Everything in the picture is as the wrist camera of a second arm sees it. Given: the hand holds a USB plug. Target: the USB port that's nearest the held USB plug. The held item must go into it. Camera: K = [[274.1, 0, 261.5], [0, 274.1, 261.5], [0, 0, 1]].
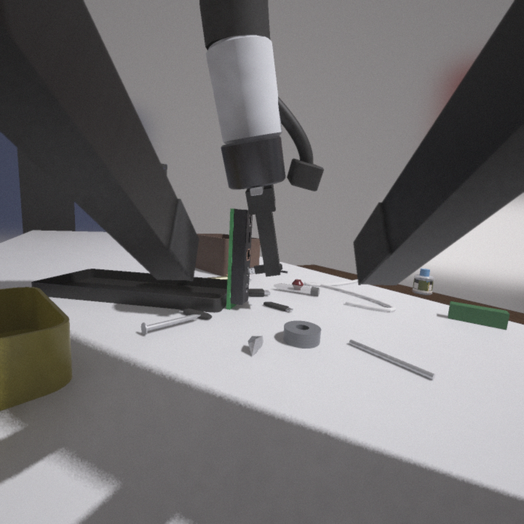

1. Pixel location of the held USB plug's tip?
(249, 270)
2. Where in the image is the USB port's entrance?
(247, 271)
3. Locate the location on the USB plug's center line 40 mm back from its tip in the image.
(281, 266)
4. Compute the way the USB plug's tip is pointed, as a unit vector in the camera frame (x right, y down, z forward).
[-0.99, 0.13, 0.10]
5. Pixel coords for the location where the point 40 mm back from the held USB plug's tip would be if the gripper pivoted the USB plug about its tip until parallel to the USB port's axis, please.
(280, 274)
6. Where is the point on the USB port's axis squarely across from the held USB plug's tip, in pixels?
(249, 271)
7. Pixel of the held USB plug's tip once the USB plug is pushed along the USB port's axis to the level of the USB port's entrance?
(247, 270)
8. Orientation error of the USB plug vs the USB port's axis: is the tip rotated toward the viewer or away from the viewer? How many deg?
Toward, 9.3 degrees
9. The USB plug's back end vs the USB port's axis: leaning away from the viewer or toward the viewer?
Away
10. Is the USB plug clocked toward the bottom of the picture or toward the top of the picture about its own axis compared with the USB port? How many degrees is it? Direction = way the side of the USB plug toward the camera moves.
Unclear from this view: probably between 16.0 degrees up and 53.0 degrees down. A closer look or another angle would help.
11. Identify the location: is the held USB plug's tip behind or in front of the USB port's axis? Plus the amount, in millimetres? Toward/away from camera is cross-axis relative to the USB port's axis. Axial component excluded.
Unclear from this view: probably between 12.0 mm in front and 5.0 mm behind. I'd look again from closer, or from another side.
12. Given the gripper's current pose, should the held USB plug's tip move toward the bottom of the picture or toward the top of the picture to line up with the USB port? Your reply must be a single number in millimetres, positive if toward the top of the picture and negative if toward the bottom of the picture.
-1.1
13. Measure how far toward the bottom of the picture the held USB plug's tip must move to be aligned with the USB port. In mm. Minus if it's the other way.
+1.1
